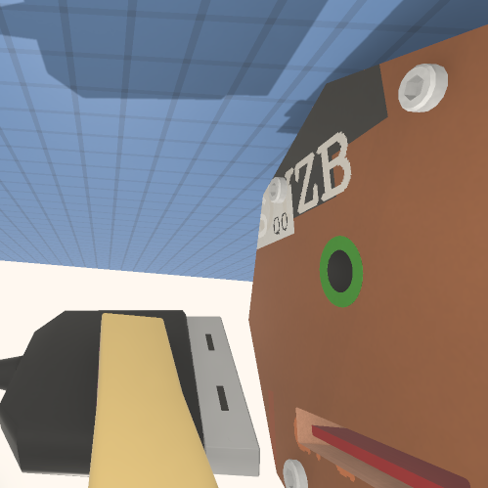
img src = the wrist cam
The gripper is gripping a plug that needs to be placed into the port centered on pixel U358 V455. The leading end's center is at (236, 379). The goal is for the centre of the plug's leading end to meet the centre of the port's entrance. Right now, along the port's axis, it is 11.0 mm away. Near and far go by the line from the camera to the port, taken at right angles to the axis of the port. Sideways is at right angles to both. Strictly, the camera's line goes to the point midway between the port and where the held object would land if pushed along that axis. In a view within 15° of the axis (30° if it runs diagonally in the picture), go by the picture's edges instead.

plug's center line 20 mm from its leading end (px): (131, 376)
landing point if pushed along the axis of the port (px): (294, 384)
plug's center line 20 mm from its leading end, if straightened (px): (131, 369)
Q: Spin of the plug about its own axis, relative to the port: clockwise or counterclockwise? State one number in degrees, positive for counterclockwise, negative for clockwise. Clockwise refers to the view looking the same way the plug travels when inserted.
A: -33
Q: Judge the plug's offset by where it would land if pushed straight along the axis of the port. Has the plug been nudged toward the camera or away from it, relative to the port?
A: Away from it
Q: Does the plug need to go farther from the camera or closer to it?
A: Closer to the camera, by 17 mm.
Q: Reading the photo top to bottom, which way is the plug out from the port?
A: Toward the top
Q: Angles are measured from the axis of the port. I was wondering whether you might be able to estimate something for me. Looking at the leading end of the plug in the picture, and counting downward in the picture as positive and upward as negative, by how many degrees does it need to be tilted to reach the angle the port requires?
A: +3°
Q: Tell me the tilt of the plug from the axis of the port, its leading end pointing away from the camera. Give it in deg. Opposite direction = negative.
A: -11
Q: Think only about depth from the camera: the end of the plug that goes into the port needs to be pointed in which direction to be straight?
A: Away from the camera
